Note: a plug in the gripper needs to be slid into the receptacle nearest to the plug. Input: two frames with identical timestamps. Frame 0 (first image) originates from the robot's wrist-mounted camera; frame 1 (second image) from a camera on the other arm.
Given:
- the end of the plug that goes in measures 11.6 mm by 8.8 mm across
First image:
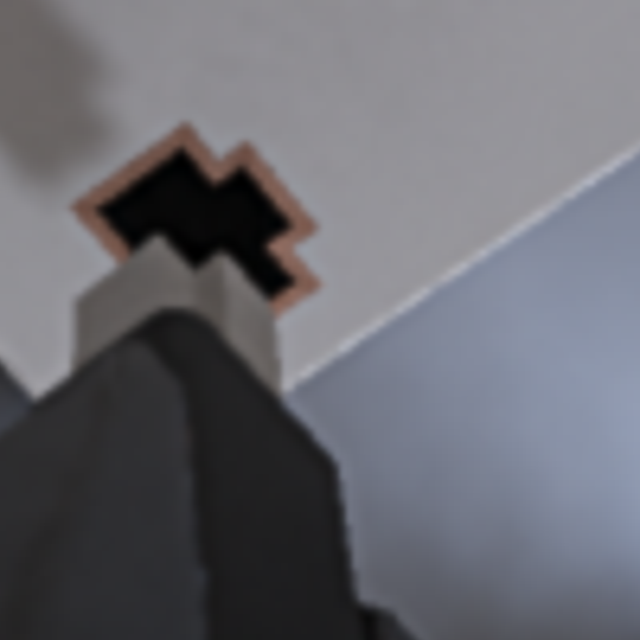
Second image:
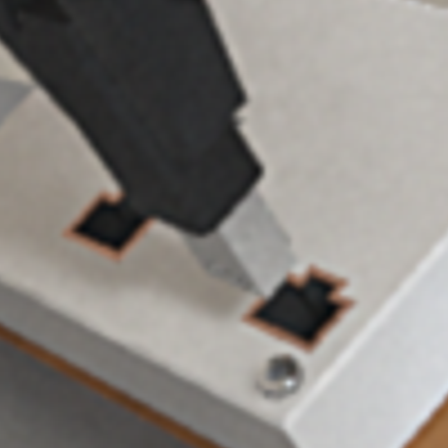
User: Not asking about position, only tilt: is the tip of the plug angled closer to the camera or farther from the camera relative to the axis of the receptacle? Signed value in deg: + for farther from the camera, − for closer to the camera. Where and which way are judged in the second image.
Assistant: 0
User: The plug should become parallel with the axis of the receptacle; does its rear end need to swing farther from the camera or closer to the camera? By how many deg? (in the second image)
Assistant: 0 degrees
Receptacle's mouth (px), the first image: (196, 246)
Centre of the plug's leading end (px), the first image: (177, 332)
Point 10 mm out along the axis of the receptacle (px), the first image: (200, 312)
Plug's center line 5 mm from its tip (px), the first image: (178, 369)
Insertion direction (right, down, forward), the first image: [-0.09, -0.57, 0.82]
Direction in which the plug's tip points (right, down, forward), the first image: [-0.09, -0.57, 0.82]
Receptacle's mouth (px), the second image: (297, 311)
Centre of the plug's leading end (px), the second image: (253, 269)
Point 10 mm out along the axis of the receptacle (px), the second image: (264, 262)
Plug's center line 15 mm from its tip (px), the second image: (200, 191)
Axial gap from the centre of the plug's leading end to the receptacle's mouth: 10.5 mm
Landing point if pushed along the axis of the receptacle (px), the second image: (288, 320)
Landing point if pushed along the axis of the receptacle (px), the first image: (174, 261)
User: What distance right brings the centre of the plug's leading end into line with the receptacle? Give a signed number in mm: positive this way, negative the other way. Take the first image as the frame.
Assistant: 1.5
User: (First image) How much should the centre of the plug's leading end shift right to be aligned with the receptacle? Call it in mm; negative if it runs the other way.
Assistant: 1.5
